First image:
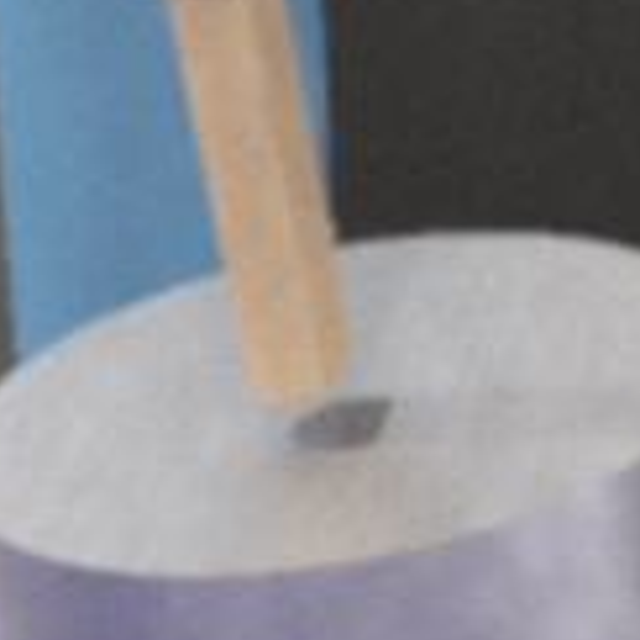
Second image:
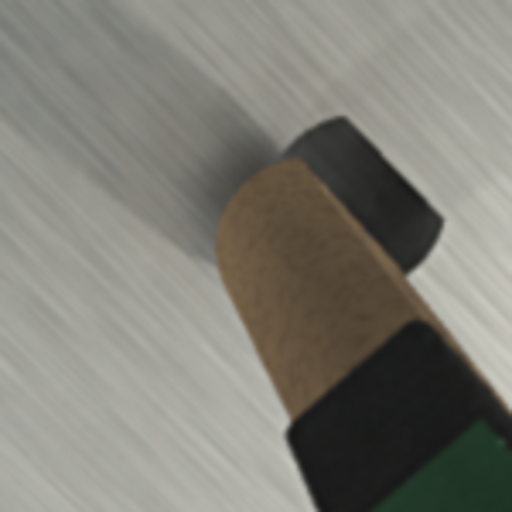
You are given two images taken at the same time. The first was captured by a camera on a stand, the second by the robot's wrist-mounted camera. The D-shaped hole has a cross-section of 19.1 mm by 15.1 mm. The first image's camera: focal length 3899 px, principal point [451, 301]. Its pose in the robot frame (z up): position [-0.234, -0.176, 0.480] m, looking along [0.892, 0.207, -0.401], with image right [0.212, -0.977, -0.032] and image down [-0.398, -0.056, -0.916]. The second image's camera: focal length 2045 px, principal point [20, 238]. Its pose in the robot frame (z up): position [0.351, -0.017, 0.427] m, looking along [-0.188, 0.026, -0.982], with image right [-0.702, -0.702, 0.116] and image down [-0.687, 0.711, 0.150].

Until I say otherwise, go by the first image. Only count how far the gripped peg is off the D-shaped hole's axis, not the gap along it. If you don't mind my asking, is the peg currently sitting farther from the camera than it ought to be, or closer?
farther
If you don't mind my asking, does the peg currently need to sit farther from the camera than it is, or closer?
closer
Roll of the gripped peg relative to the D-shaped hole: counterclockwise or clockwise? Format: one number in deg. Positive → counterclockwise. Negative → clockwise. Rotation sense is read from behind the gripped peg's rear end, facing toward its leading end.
-2
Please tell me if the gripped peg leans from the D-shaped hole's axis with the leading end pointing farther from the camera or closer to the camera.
farther
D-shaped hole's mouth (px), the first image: [351, 423]
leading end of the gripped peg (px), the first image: [309, 374]
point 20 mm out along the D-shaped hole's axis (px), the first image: [328, 303]
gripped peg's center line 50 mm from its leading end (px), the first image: [247, 73]
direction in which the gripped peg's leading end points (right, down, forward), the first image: [0.17, 0.90, 0.41]
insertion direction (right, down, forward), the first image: [0.16, 0.91, 0.37]
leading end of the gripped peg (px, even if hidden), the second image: [306, 244]
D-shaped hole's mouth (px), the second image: [355, 204]
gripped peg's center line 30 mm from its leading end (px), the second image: [370, 340]
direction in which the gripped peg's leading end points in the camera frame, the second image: [-0.05, -0.27, 0.96]
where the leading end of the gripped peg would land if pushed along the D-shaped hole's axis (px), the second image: [294, 226]
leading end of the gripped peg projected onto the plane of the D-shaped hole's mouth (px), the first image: [318, 418]
